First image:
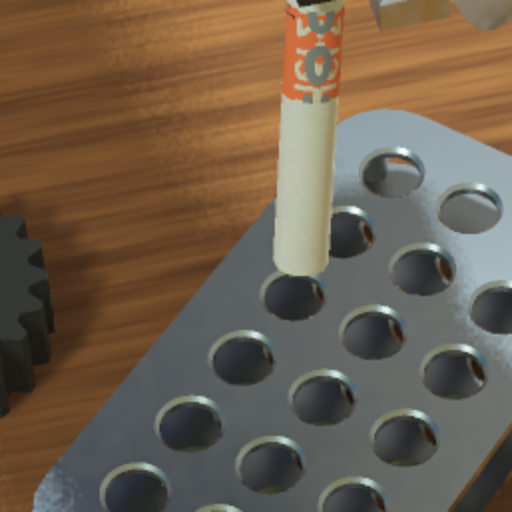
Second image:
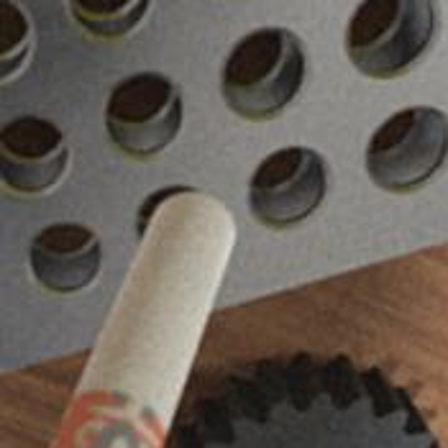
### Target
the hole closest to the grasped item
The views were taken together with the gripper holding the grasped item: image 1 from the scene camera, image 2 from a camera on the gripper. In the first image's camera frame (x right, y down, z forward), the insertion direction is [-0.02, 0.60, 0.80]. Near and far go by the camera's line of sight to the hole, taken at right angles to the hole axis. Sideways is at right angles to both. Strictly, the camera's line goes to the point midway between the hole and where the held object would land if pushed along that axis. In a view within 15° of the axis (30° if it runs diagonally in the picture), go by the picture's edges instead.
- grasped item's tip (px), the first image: [300, 265]
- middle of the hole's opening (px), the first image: [323, 397]
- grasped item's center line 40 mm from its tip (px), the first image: [313, 42]
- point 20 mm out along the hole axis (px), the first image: [320, 328]
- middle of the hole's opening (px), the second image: [144, 116]
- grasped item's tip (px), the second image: [195, 224]
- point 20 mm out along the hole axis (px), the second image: [157, 161]
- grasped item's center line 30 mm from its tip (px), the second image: [119, 415]
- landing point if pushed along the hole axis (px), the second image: [161, 126]
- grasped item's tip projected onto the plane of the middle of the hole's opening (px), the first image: [307, 400]
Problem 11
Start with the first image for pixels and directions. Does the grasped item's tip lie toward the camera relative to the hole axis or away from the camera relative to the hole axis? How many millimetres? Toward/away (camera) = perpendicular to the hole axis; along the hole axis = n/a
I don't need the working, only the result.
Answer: toward, 0.4 mm
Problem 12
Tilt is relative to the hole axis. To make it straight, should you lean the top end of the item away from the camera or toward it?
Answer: toward
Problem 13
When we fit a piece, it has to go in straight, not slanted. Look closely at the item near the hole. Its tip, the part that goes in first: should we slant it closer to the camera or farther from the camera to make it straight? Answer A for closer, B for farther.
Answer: B
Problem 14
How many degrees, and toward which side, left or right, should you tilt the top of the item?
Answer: 5 degrees, left
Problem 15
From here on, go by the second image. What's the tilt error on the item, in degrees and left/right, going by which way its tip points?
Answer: 23° right
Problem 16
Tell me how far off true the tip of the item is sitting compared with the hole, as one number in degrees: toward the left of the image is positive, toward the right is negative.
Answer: -23°
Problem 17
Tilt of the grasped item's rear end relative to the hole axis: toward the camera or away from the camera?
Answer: away
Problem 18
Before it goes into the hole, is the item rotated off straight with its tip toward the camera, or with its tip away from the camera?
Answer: It's rotated with its tip toward the camera.
